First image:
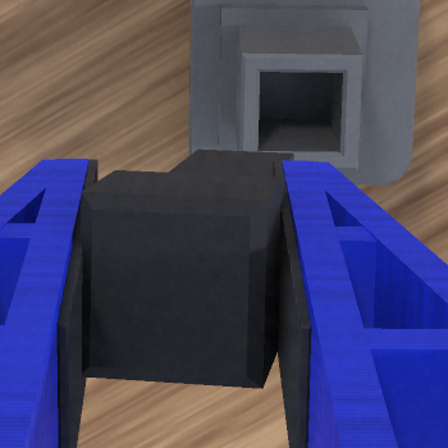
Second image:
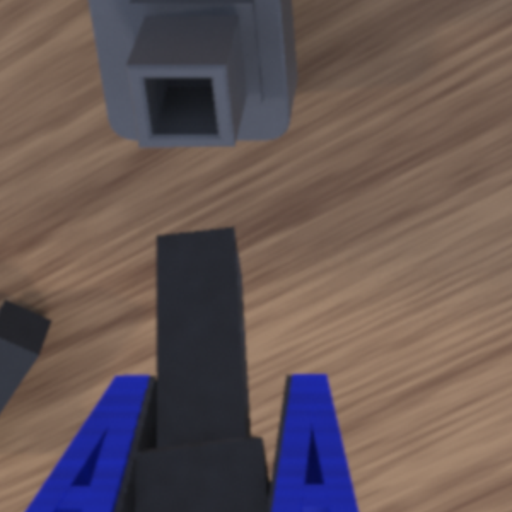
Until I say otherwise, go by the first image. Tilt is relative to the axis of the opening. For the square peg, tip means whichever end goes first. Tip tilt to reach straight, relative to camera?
13° toward the camera.
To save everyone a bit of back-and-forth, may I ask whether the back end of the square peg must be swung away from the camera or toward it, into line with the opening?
Away
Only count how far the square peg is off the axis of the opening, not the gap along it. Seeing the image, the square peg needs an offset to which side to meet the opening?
The right
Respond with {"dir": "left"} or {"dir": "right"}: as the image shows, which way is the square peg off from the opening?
{"dir": "left"}
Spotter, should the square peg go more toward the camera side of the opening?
No
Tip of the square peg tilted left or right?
Right
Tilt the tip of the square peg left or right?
Left
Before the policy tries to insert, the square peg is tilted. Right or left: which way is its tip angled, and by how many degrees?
Right, 7 degrees
